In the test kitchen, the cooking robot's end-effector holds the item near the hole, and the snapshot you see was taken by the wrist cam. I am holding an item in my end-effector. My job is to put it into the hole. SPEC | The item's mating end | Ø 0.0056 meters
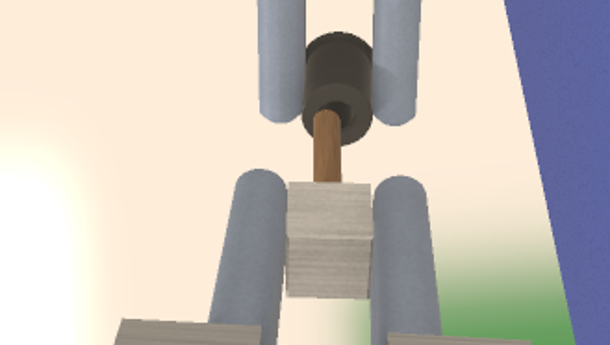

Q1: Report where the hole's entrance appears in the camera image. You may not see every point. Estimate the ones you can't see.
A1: [336, 116]
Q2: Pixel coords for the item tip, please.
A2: [326, 120]
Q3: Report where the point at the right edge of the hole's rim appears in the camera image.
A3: [353, 117]
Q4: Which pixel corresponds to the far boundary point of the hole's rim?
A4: [336, 130]
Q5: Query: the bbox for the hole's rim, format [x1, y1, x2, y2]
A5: [320, 102, 352, 130]
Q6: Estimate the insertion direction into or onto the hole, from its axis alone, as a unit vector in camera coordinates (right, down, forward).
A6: [0.06, -0.42, 0.90]
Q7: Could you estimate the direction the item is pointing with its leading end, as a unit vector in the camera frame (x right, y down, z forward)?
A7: [0.02, -0.53, 0.85]
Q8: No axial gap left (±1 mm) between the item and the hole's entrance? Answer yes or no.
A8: Yes
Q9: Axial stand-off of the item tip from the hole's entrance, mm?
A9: 0 mm
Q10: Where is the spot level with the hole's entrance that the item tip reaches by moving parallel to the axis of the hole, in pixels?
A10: [326, 119]
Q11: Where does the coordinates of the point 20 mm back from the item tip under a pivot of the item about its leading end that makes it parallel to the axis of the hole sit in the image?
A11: [323, 171]
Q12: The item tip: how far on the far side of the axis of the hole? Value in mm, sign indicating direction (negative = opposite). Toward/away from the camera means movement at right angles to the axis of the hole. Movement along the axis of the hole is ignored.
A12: +1
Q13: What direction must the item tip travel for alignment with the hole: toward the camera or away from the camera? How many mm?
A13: Toward, 1 mm
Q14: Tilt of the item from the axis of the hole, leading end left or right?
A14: Left
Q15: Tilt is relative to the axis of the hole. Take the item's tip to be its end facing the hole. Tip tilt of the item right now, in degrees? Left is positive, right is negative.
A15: +2°
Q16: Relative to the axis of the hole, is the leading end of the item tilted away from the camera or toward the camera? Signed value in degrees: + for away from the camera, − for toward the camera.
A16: -7
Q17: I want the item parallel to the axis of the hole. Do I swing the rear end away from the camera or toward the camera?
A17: Toward
